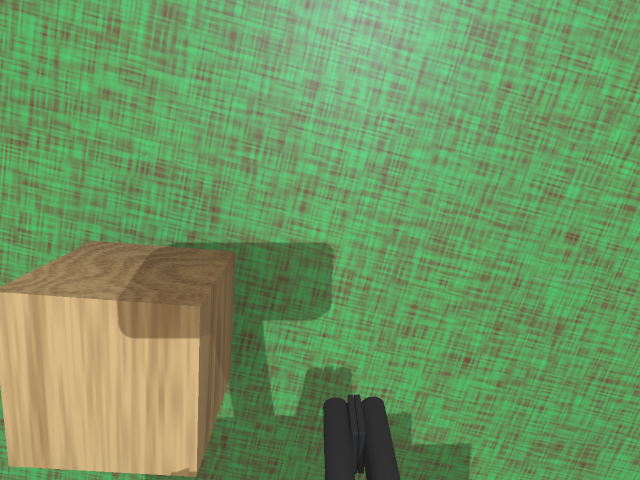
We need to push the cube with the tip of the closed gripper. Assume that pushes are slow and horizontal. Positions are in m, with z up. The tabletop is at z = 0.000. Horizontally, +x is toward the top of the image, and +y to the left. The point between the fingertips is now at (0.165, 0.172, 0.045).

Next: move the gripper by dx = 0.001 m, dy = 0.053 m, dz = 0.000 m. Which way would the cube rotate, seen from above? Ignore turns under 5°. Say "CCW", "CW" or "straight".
CW
